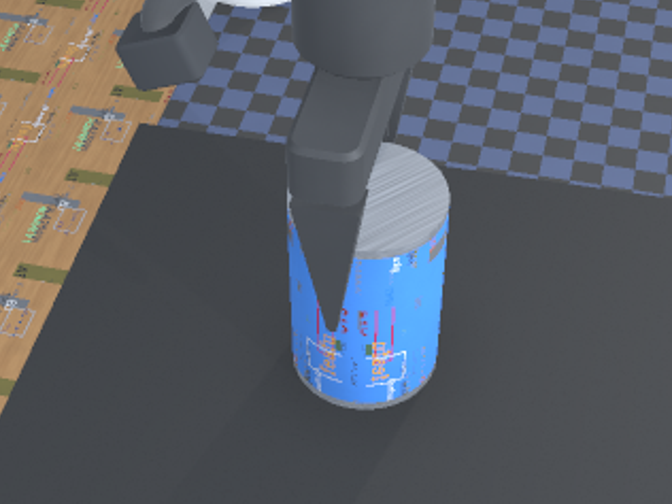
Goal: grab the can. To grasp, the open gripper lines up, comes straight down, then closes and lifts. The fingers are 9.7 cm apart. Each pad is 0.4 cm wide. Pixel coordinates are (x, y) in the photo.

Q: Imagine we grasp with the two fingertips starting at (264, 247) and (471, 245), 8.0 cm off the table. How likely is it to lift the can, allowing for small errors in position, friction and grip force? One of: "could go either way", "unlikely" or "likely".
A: likely
